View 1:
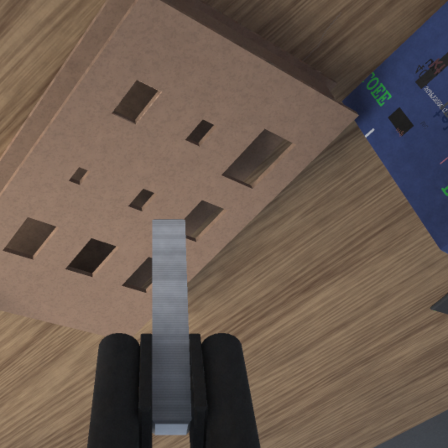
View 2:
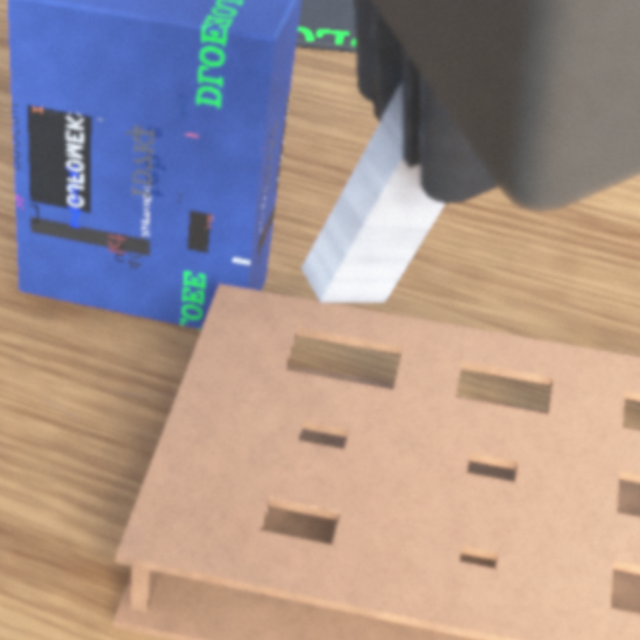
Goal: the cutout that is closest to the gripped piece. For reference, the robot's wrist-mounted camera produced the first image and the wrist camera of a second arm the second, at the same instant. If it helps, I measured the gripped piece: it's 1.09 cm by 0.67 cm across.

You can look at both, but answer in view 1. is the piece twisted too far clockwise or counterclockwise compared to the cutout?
counterclockwise
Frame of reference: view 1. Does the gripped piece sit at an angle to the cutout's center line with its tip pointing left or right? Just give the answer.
Right
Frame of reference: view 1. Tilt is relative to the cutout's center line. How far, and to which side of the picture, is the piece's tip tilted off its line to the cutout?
11.6° to the right
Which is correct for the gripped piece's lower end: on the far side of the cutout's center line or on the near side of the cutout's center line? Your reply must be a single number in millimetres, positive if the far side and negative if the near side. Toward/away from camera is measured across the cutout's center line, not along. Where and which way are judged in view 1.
0
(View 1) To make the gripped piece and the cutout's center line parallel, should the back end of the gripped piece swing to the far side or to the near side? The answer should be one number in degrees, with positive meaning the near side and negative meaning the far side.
13.0
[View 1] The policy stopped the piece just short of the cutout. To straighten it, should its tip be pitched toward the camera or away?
Its tip should be pitched away from the camera.
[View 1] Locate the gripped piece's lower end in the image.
(168, 229)
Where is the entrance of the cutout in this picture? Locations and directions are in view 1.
(136, 102)
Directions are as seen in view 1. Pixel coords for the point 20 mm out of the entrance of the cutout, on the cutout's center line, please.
(148, 151)
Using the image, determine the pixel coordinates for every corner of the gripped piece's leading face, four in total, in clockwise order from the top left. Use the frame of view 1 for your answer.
(154, 218), (182, 218), (180, 240), (154, 240)
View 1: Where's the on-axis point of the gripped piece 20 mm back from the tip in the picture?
(169, 322)
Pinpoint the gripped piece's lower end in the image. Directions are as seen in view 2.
(341, 287)
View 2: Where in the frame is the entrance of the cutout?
(300, 521)
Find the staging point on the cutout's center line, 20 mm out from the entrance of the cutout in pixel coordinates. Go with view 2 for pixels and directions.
(317, 428)
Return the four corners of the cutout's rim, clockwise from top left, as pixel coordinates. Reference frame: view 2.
(270, 498), (339, 512), (331, 544), (260, 529)
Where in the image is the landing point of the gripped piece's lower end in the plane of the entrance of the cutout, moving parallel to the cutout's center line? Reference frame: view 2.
(299, 520)
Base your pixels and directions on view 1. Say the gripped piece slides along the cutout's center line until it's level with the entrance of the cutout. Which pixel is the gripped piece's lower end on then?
(136, 102)
